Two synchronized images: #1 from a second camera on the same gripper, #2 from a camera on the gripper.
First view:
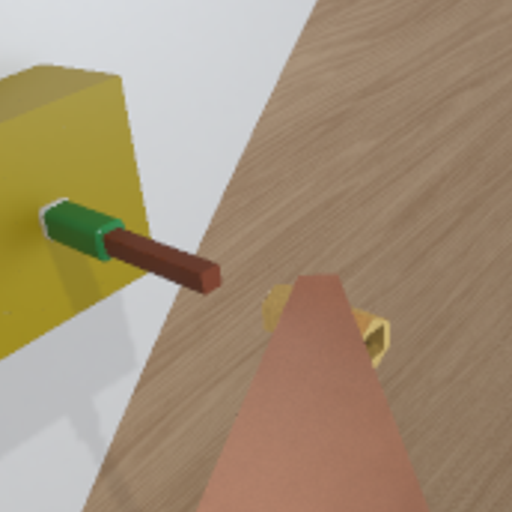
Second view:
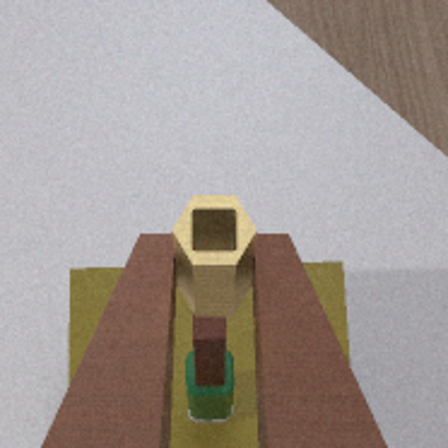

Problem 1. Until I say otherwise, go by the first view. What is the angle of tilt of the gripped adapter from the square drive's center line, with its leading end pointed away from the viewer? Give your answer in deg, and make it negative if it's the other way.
0
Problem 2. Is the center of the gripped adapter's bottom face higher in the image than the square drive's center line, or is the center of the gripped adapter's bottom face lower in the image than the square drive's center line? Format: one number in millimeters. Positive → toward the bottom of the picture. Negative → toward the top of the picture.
0
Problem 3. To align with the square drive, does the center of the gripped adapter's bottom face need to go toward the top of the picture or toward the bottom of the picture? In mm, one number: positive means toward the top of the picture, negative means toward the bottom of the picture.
0
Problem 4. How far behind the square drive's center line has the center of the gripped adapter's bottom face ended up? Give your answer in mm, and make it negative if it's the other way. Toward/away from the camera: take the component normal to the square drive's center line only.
1
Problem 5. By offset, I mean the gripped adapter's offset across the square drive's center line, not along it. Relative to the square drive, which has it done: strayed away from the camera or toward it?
away
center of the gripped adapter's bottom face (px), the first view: x=277, y=307
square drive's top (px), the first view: x=211, y=279
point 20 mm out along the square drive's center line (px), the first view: x=270, y=302
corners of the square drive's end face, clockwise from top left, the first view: x=200, y=274, x=218, y=263, x=222, y=284, x=204, y=296
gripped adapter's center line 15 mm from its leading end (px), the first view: x=327, y=326
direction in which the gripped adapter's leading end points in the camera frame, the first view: [-0.77, -0.26, 0.58]
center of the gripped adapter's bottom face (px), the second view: x=214, y=285
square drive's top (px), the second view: x=209, y=322
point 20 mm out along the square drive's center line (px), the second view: x=208, y=291
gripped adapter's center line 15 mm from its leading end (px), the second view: x=214, y=257
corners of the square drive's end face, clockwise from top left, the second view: x=191, y=306, x=225, y=305, x=226, y=338, x=192, y=339
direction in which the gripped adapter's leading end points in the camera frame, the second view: [0.00, 0.36, 0.93]
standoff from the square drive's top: 22 mm
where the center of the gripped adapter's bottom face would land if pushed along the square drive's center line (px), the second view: x=214, y=319
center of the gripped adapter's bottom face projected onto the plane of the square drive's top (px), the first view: x=213, y=282
